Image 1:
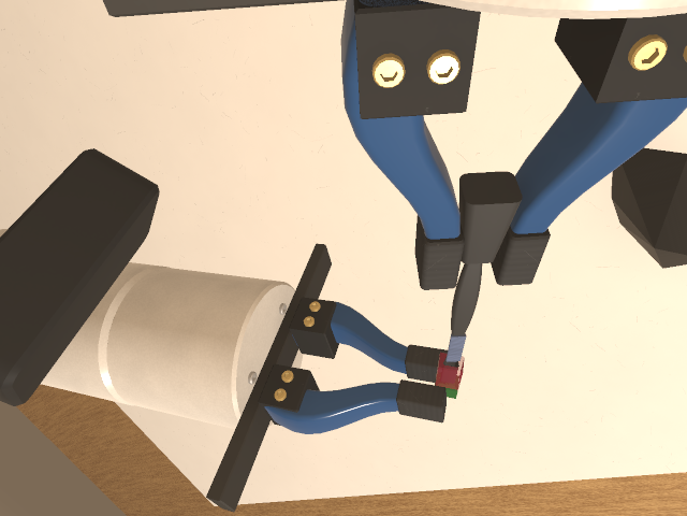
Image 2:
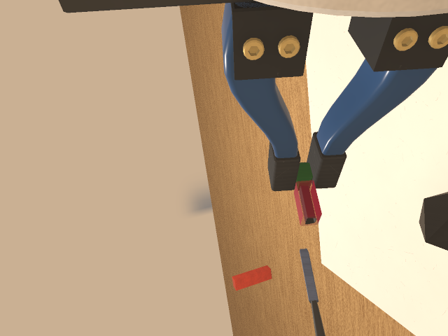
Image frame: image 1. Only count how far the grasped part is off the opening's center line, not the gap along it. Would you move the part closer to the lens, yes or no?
No

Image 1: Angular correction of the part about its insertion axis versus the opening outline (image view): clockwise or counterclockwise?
clockwise

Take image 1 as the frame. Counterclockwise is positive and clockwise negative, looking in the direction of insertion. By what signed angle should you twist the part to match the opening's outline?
-14°

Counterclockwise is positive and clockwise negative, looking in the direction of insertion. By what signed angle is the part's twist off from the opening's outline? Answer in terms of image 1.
+14°
